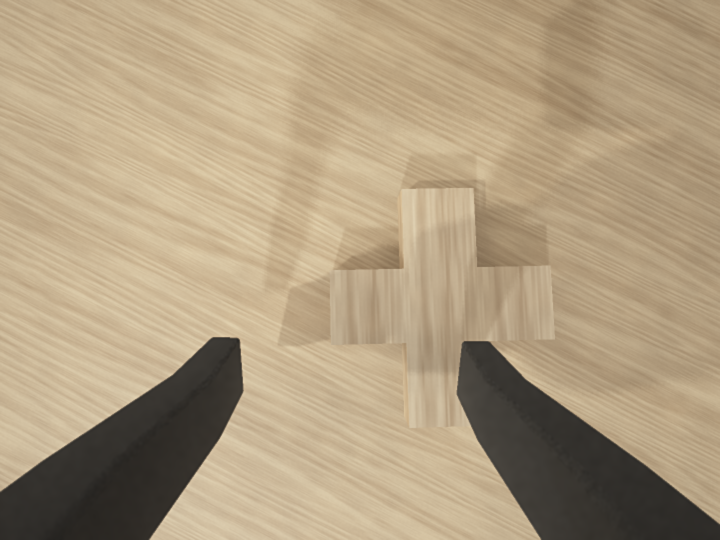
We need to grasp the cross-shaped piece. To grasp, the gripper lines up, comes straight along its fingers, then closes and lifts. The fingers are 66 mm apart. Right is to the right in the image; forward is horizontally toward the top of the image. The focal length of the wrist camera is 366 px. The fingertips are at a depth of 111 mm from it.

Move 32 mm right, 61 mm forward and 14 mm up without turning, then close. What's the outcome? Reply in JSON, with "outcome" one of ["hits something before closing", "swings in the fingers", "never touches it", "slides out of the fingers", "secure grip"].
{"outcome": "never touches it"}

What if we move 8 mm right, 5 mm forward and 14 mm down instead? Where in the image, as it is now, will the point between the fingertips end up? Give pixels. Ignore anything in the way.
(376, 345)

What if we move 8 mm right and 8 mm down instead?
(376, 363)
